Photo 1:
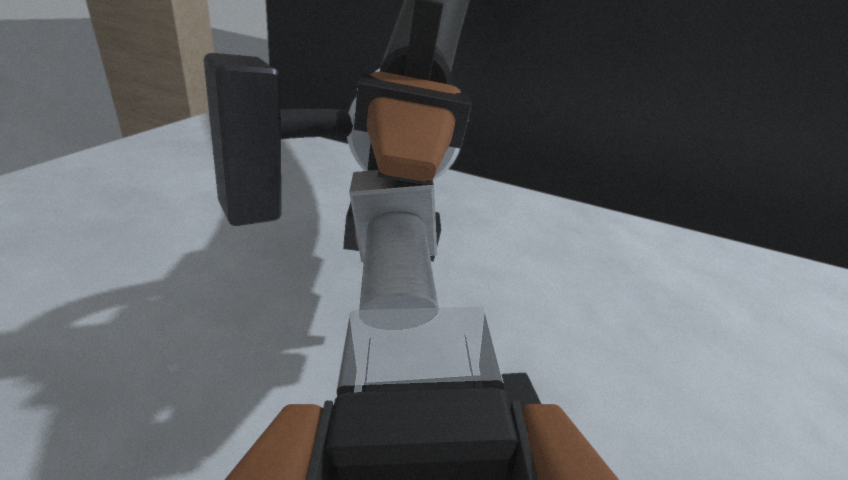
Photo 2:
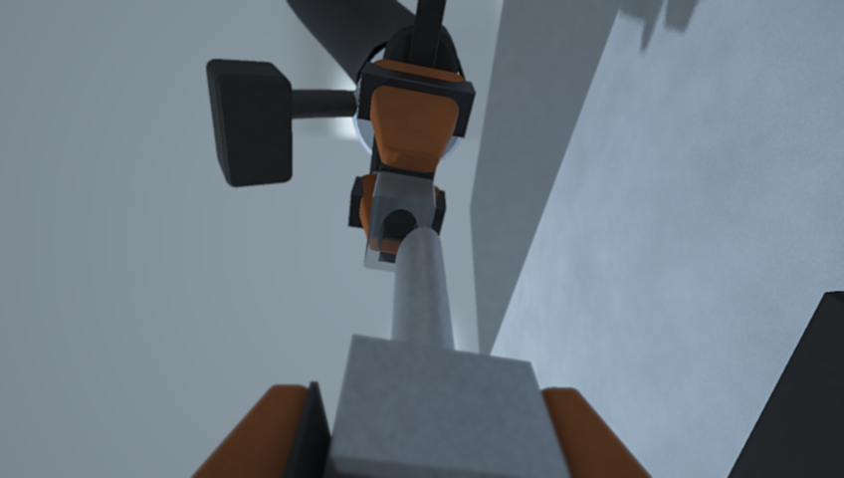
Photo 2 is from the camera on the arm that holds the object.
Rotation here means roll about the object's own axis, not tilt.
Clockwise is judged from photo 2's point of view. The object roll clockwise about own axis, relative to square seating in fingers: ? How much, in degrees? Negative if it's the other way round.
14
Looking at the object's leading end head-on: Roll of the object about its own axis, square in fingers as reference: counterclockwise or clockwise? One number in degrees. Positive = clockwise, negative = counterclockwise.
-14
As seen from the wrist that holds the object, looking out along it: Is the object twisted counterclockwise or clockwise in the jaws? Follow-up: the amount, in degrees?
Clockwise, 14 deg
